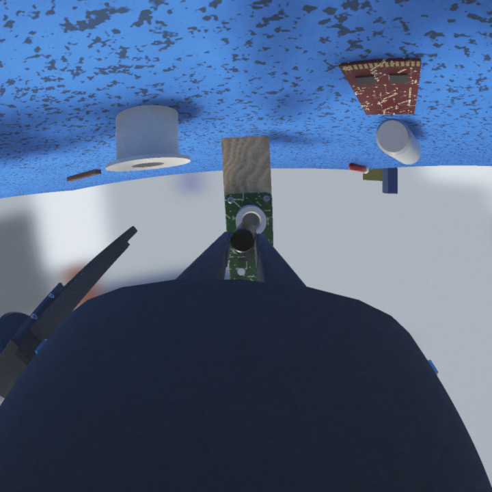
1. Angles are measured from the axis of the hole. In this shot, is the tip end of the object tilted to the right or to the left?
It's tilted to the right.
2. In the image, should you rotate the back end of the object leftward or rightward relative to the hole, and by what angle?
Rightward, 5.1°
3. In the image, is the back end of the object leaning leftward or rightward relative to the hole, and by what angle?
Leftward, 5.1°
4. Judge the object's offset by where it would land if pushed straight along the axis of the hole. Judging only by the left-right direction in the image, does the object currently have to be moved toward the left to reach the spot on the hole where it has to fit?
No
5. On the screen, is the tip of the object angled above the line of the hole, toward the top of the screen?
No
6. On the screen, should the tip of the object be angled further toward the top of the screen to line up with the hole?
Yes
